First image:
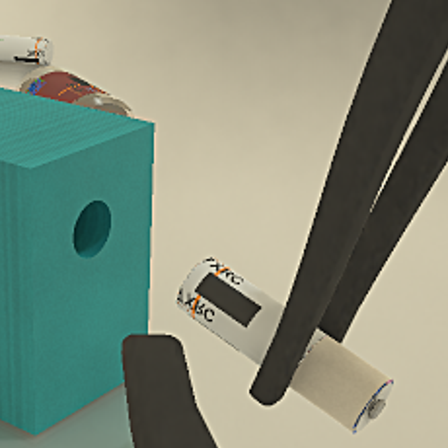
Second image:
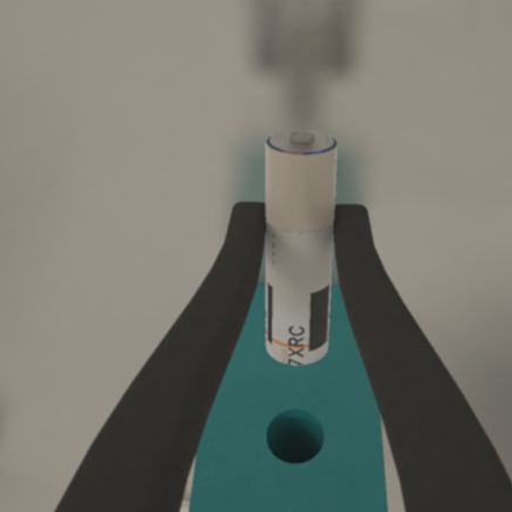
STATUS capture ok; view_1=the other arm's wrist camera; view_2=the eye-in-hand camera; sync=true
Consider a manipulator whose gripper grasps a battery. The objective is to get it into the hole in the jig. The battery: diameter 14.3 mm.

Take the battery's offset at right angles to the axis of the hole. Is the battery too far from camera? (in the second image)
Yes
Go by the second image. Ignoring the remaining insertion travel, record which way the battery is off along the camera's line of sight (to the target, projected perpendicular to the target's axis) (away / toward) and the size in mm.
Away, 5.2 mm
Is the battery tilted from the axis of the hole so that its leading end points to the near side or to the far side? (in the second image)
near side
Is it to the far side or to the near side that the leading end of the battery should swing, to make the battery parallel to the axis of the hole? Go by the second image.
far side
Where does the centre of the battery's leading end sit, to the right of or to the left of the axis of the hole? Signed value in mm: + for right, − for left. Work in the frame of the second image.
-0.2
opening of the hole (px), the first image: (92, 229)
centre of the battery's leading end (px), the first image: (195, 282)
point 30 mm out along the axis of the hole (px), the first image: (192, 260)
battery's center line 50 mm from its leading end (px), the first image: (374, 407)
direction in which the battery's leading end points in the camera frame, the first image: [-0.72, -0.55, 0.43]
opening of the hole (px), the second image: (295, 435)
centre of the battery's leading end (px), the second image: (297, 346)
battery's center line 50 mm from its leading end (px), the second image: (301, 140)
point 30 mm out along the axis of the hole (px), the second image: (297, 368)
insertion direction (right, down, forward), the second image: [-0.03, 0.74, 0.67]
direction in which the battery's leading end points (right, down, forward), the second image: [-0.03, 0.91, 0.40]
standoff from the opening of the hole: 31.1 mm
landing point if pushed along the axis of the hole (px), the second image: (295, 417)
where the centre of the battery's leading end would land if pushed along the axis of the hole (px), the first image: (92, 248)
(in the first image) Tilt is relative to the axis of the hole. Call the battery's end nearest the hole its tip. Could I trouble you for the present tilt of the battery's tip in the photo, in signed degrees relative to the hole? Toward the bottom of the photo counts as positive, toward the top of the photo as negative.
-16°
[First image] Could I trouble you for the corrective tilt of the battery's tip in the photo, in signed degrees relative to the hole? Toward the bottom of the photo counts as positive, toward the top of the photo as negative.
+16°
